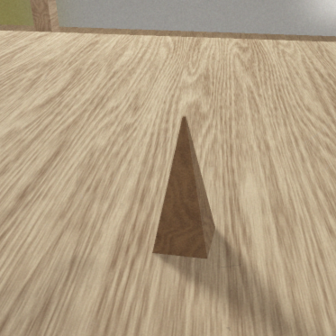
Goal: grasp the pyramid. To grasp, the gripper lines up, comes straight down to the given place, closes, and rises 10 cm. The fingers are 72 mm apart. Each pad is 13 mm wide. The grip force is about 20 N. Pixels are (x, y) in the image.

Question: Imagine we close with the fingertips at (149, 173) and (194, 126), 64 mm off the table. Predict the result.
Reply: It's held firmly, and lifts cleanly.
